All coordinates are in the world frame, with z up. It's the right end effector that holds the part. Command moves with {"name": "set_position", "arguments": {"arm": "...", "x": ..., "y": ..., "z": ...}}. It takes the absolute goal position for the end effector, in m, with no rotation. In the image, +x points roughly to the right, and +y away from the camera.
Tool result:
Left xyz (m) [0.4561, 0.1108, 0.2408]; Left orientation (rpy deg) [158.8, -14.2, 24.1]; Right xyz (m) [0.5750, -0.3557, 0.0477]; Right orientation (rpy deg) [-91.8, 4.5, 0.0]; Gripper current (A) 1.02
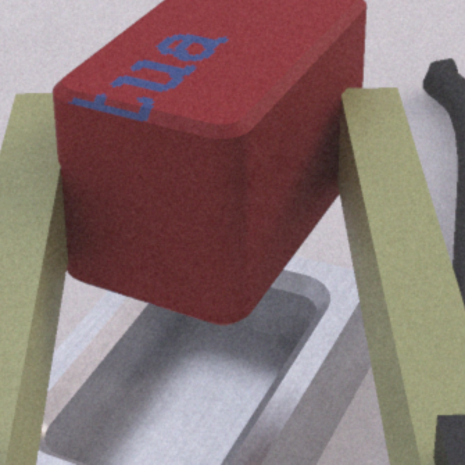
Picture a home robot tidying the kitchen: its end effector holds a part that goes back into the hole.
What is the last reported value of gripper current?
1.02 A
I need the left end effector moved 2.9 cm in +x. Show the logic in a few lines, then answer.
Now at [0.4561, 0.1108, 0.2408]
Move by [0.0290, 0.0000, 0.0000]
x: 0.4561 + 0.0290 = 0.4851
y: 0.1108 + 0.0000 = 0.1108
z: 0.2408 + 0.0000 = 0.2408
So: {"name": "set_position", "arguments": {"arm": "left", "x": 0.4851, "y": 0.1108, "z": 0.2408}}
